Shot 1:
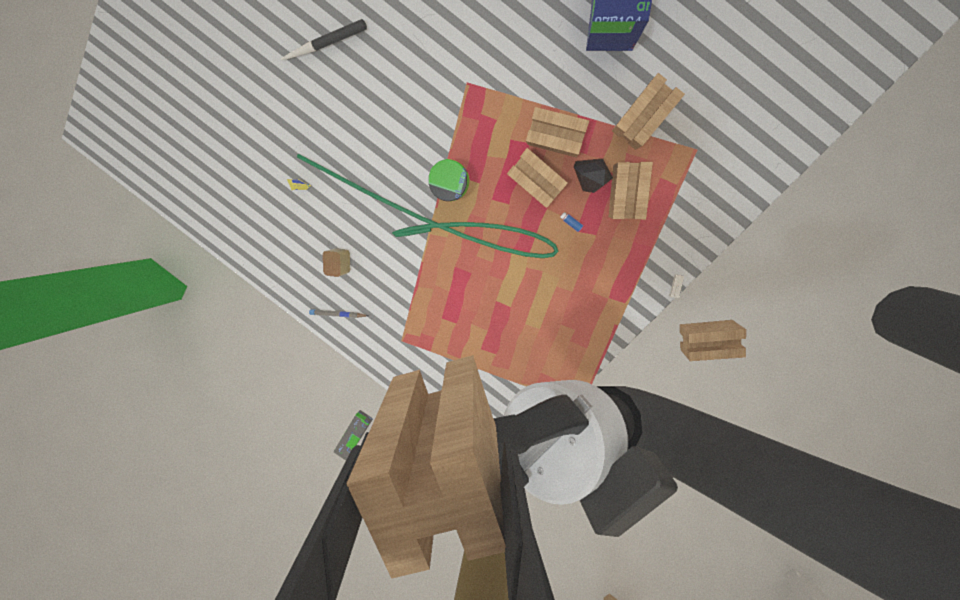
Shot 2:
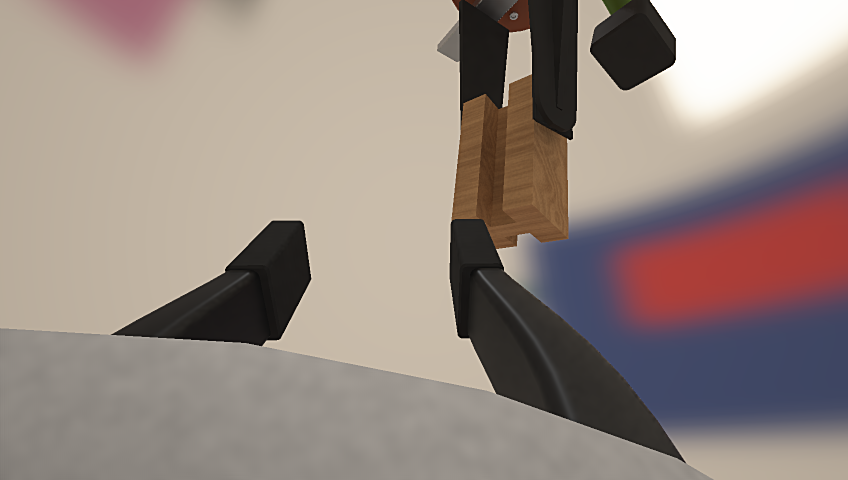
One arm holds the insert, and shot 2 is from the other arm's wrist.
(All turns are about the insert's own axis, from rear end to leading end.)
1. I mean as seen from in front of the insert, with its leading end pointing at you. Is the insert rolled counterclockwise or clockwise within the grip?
Clockwise

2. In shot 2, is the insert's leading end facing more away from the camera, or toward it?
Toward
